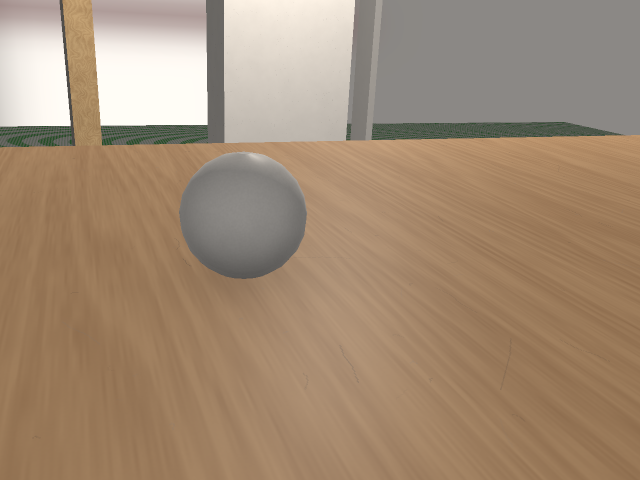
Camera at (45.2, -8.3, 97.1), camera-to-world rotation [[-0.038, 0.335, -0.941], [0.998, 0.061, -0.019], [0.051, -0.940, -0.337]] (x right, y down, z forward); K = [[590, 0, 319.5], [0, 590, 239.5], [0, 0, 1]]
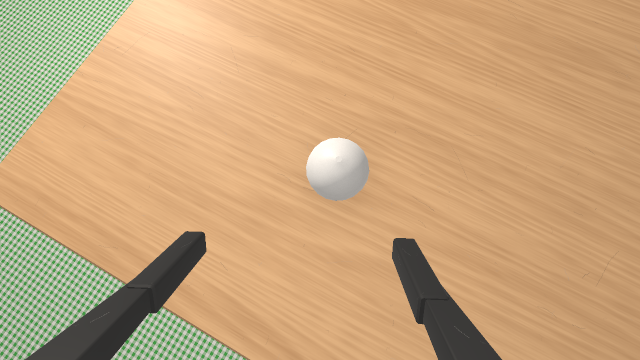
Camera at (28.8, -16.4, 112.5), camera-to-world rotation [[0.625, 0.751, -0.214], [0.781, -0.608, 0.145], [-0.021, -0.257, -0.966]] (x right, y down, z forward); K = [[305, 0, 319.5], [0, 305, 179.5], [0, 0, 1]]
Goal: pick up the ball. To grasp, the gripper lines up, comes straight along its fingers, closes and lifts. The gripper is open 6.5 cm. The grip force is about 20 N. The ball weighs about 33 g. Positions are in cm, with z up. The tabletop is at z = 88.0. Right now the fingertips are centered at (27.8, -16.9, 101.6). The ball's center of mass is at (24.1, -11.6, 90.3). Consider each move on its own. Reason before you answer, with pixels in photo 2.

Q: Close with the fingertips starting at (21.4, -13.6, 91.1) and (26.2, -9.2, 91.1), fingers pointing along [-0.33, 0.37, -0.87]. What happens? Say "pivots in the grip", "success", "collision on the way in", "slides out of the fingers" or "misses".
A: Open fingertips: (293, 155) and (381, 168)
Their height above the table: 3.1 cm
Way in: clear.
The fingers overlap it by 1.9 cm from their tips.
Width at the pads: 4.4 cm
Once gripped, the pads press on it about 10° from head-on.
Weight: about 33 g
Center of mass: (337, 169)
The pads can hold that.
Answer: success

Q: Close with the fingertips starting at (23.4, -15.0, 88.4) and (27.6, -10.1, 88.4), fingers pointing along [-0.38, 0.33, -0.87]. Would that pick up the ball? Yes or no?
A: Open fingertips: (298, 195) and (379, 197)
Their height above the table: 0.4 cm
Way in: clear.
The fingers overlap it by 1.7 cm from their tips.
They only catch its edge, so the first finger pushes it aside.
Answer: No

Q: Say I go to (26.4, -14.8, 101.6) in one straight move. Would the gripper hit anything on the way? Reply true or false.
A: Path of the gripper's tip: (298, 245) to (320, 180)
Height above the table: 13.6 cm to 13.6 cm
Nothing is in the way.
Answer: false

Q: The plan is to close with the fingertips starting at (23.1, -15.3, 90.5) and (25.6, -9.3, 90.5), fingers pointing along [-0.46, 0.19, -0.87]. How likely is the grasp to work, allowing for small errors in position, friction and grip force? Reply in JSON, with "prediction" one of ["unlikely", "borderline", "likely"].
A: Open fingertips: (290, 189) and (373, 165)
Their height above the table: 2.5 cm
Way in: clear.
The fingers overlap it by 2.0 cm from their tips.
Width at the pads: 4.5 cm
Once gripped, the pads press on it about 15° from head-on.
Weight: about 33 g
Center of mass: (337, 169)
The pads can hold that.
Answer: {"prediction": "likely"}
